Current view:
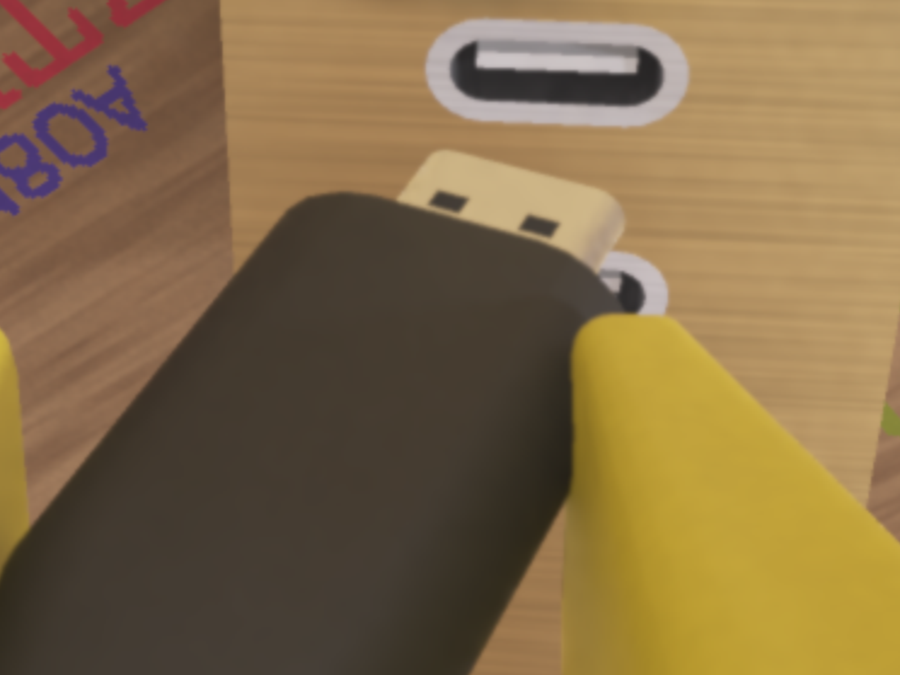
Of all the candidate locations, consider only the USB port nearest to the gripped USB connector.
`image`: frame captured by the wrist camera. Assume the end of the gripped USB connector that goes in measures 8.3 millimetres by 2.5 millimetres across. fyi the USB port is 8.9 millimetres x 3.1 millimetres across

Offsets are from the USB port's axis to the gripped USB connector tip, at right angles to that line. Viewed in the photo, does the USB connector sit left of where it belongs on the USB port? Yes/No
Yes

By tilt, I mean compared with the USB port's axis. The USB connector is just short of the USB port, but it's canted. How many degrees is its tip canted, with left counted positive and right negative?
-20°
